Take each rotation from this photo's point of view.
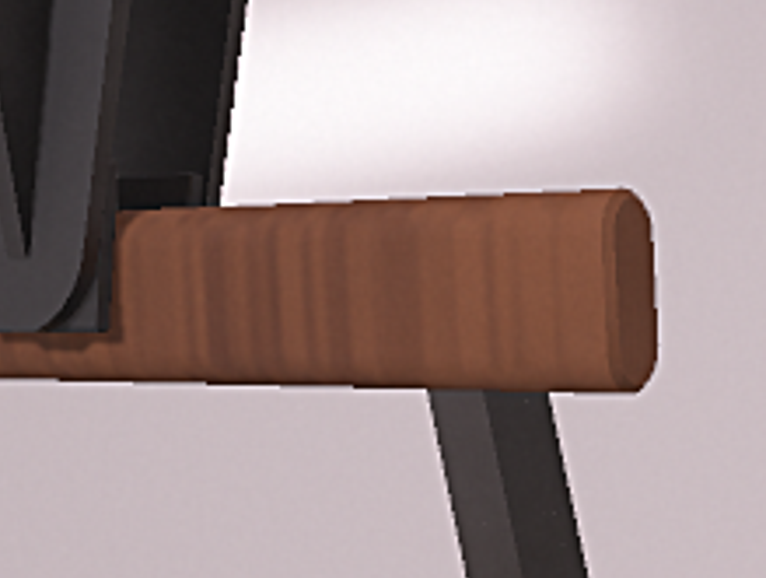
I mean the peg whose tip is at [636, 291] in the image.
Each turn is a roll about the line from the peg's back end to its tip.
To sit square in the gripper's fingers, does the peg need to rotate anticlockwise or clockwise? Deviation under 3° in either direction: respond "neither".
Clockwise
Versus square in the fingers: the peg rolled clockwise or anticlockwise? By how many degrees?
Anticlockwise, 9°
